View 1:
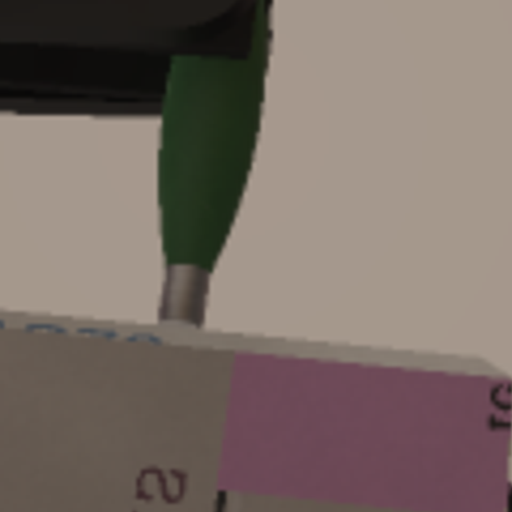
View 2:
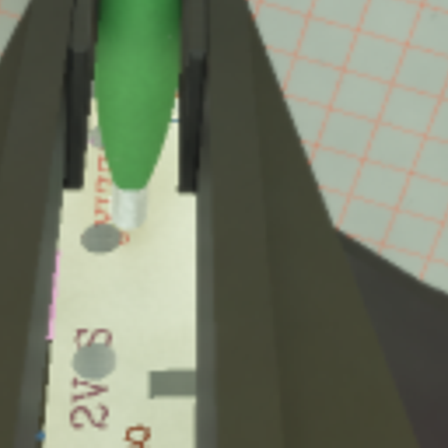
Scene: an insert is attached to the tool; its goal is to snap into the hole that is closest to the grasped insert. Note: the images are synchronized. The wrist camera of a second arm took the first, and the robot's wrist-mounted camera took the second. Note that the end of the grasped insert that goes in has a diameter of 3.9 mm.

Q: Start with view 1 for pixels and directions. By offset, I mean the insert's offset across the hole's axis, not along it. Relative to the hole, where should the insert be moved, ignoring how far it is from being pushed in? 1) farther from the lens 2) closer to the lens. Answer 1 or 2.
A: 1

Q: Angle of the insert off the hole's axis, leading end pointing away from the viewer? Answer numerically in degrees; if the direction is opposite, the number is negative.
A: +4

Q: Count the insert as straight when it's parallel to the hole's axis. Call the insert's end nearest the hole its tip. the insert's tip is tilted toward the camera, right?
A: no
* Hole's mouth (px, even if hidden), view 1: [201, 401]
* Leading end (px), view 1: [179, 327]
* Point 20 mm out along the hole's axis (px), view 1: [232, 188]
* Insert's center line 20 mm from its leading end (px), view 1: [212, 111]
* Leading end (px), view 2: [128, 216]
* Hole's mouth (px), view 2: [101, 238]
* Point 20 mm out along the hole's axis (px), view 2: [95, 83]
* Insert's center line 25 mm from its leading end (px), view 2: [140, 13]
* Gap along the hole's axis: 5 mm
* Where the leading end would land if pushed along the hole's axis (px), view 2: [130, 254]
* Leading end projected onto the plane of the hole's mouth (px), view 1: [170, 384]

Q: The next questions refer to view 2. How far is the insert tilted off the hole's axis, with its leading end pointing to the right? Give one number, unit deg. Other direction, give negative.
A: -4

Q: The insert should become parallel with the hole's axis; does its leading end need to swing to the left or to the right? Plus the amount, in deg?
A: Right, 4 degrees

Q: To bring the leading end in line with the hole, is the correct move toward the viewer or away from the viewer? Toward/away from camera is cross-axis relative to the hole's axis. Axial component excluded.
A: Away
